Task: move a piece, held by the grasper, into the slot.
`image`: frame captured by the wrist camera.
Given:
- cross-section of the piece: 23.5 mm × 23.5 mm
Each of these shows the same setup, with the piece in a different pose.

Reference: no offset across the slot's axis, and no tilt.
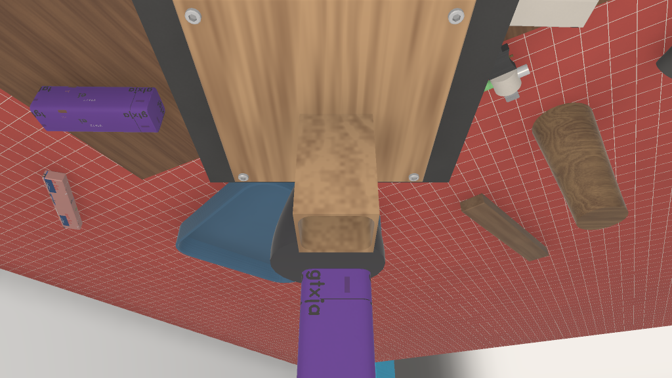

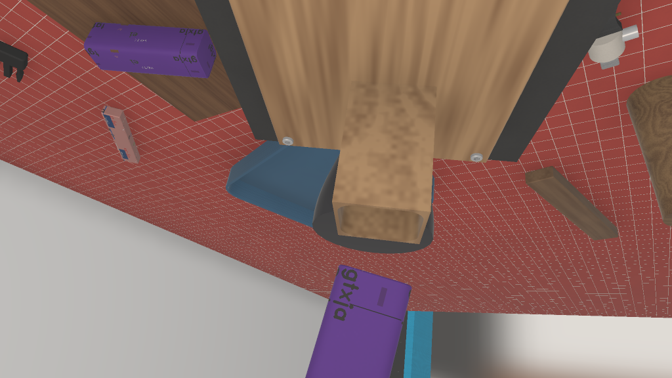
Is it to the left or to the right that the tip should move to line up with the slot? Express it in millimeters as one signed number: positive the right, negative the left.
-0.1
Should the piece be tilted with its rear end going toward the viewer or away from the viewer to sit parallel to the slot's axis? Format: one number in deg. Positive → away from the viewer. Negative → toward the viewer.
-9
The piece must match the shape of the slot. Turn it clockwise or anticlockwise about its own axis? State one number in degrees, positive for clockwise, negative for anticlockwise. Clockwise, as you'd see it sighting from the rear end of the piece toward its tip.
-3
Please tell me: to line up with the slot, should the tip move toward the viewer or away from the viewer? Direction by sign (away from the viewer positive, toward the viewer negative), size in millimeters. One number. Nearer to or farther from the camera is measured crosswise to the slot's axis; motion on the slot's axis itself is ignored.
-1.5
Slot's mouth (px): (379, 224)
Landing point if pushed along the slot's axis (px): (379, 226)
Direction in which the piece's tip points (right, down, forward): [0.29, -0.92, 0.26]
